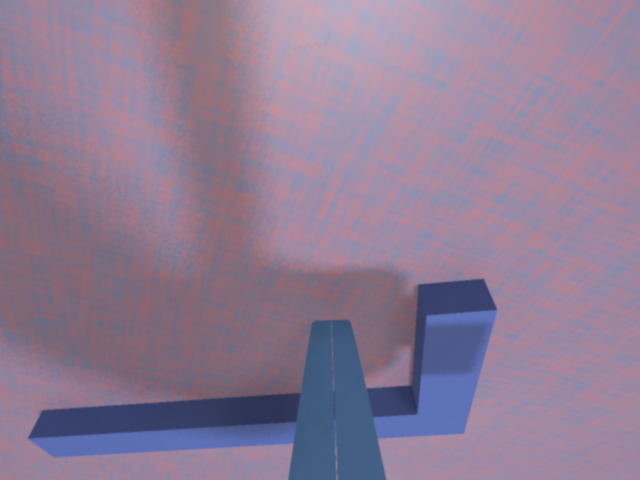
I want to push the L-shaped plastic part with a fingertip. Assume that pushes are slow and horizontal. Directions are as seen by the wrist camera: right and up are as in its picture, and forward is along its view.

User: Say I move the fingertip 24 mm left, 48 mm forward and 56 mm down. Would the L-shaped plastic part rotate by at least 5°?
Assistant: No.
